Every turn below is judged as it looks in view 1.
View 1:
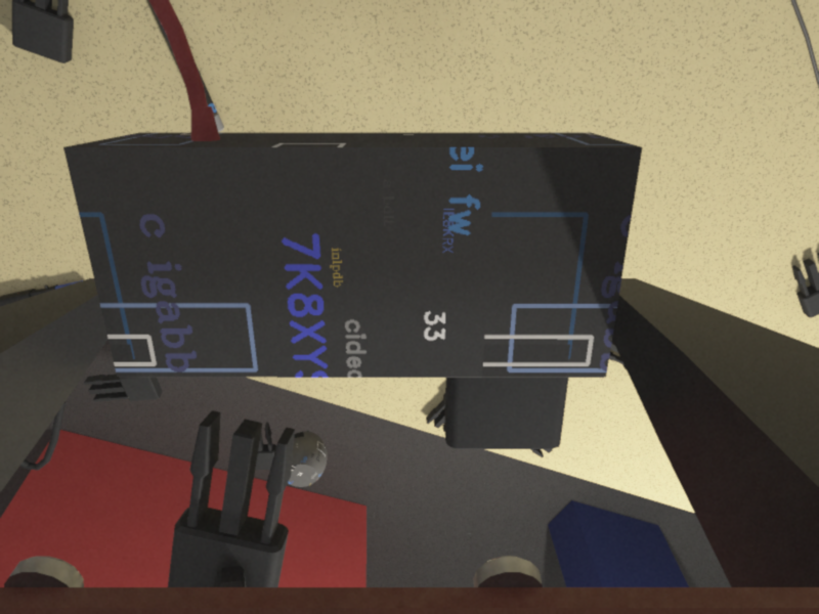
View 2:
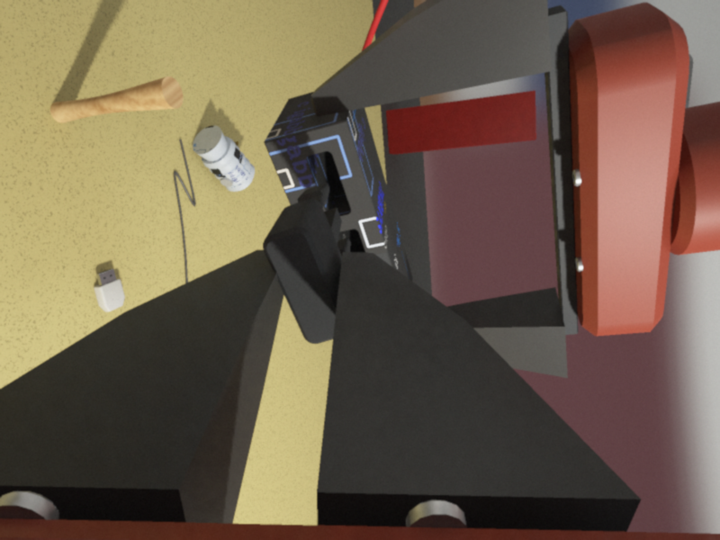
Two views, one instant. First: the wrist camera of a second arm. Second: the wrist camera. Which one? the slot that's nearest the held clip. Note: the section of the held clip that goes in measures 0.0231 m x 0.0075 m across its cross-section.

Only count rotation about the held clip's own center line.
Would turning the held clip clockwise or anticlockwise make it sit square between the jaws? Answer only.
Anticlockwise

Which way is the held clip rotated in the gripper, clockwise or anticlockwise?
Clockwise
